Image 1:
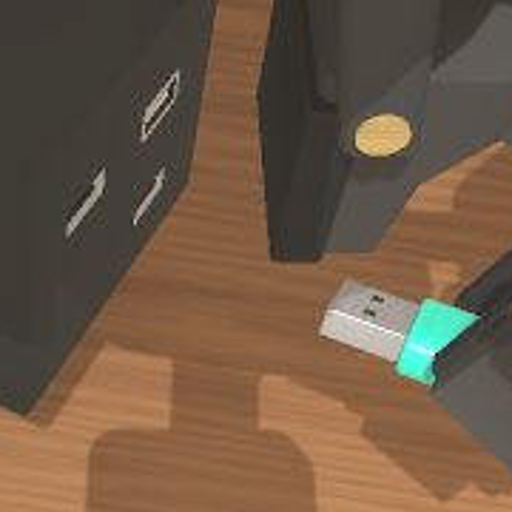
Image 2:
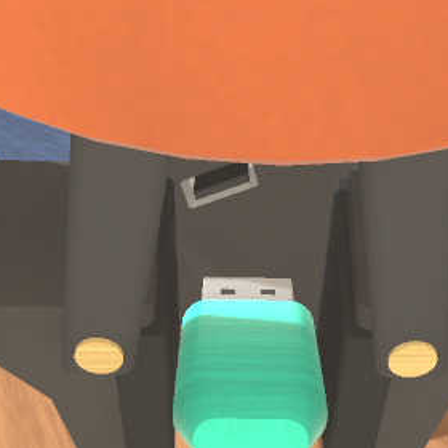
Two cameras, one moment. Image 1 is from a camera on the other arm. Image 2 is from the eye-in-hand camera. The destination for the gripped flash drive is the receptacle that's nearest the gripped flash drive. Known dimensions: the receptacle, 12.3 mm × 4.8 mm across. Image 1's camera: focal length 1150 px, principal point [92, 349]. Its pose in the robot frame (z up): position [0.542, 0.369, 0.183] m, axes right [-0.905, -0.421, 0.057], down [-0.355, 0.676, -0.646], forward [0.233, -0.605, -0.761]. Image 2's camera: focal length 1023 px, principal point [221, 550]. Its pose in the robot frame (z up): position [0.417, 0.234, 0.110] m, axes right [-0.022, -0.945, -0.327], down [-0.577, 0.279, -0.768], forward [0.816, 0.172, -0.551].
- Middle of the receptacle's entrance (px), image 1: [85, 202]
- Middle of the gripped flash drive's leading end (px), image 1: [332, 305]
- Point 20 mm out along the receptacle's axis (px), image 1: [205, 248]
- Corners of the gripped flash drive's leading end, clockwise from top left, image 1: [346, 278], [337, 303], [318, 334], [327, 307]
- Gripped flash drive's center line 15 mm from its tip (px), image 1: [430, 341]
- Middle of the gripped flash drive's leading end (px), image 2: [247, 293]
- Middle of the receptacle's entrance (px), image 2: [219, 183]
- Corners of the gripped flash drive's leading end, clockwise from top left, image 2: [203, 276], [291, 277], [289, 309], [203, 308]
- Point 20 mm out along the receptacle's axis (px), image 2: [218, 222]
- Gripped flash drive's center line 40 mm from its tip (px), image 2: [250, 428]
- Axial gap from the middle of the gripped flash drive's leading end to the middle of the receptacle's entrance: 40 mm
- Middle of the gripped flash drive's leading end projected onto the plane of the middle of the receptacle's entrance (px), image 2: [244, 202]
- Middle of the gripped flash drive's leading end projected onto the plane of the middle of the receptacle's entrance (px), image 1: [92, 212]
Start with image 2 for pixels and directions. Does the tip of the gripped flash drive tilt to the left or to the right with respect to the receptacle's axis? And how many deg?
0°
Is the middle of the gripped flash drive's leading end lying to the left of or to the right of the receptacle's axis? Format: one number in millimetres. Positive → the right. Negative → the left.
4
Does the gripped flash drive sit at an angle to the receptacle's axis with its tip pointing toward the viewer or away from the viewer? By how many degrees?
Away, 1°
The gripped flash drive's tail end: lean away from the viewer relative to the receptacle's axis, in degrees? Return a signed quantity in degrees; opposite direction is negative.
-1
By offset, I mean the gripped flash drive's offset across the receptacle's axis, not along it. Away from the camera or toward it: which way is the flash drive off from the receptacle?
away
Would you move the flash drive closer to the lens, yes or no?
Yes
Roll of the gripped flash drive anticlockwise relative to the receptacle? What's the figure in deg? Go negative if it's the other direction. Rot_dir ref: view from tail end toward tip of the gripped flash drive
-20
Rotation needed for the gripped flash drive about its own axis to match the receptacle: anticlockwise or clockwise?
Anticlockwise
